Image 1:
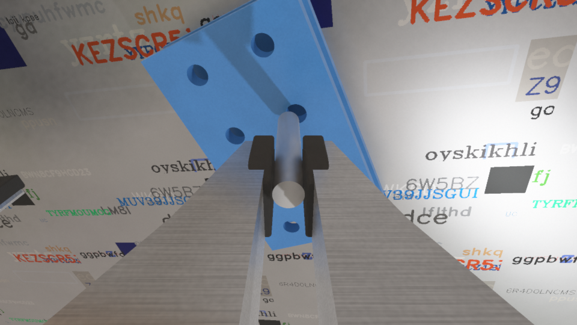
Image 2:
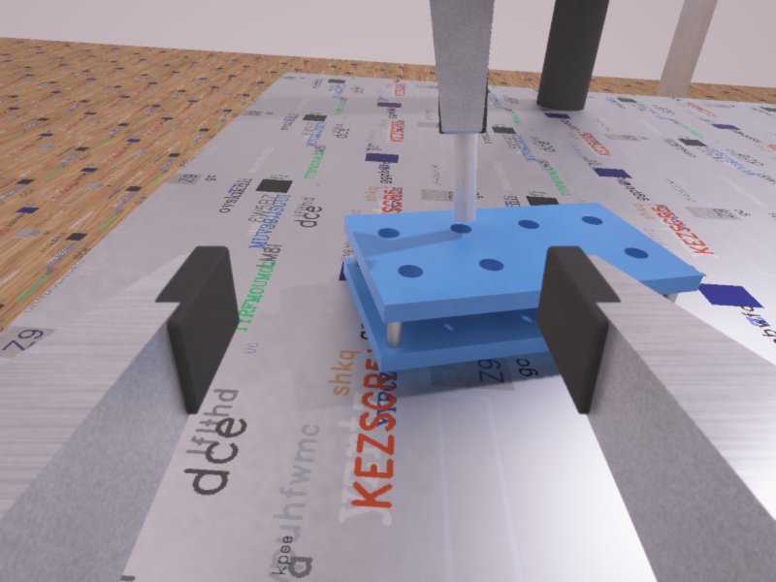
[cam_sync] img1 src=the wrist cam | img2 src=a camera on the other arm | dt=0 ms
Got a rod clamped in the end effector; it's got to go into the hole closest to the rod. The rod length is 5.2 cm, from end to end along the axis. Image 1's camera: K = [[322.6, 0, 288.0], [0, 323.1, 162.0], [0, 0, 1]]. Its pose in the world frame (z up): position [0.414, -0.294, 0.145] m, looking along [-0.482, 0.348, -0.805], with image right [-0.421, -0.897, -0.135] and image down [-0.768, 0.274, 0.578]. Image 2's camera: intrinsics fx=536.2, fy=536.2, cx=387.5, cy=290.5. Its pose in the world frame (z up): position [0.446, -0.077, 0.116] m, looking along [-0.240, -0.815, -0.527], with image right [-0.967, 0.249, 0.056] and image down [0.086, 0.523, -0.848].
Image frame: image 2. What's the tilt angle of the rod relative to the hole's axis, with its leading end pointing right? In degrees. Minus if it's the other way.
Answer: 7.2
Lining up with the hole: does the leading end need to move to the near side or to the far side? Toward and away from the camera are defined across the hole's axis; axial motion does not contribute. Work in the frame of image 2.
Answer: Far side
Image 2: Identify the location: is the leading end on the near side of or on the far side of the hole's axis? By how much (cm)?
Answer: 0.24 cm to the near side
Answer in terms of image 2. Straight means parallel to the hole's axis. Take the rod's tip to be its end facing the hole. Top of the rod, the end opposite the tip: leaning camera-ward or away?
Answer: Away
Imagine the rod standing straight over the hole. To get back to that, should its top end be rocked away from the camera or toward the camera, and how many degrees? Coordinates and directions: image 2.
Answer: Toward the camera, 7.9 degrees.
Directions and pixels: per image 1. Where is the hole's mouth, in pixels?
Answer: (296, 114)
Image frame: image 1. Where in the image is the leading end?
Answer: (288, 121)
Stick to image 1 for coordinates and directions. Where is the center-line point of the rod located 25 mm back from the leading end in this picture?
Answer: (288, 149)
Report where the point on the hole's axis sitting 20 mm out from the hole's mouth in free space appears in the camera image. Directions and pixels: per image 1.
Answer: (289, 139)
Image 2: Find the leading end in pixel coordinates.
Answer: (464, 219)
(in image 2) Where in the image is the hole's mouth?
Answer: (460, 228)
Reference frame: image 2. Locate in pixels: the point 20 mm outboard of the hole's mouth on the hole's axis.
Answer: (467, 180)
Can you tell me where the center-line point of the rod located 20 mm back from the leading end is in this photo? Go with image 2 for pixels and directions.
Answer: (465, 167)
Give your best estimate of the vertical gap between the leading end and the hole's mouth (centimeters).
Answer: 0.50
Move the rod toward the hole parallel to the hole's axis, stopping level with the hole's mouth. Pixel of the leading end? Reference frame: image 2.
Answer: (462, 231)
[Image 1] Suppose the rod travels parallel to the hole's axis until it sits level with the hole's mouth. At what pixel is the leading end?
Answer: (290, 115)
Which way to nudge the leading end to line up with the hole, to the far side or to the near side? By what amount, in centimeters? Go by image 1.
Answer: 0.14 cm to the near side
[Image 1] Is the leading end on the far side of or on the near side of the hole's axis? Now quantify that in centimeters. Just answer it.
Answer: 0.14 cm to the far side
